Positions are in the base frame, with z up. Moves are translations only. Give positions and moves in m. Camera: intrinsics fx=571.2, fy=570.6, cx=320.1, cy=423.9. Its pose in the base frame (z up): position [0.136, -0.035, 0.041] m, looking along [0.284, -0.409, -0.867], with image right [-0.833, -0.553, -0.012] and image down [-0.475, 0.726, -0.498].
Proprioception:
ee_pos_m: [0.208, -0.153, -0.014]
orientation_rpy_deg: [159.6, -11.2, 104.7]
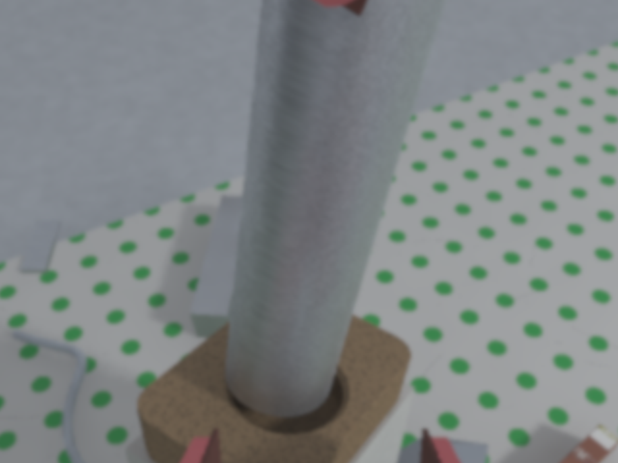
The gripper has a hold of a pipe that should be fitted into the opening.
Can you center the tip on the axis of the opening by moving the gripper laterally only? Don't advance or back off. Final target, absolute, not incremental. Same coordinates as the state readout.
[0.204, -0.153, -0.014]
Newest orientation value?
[159.6, -11.2, 104.7]
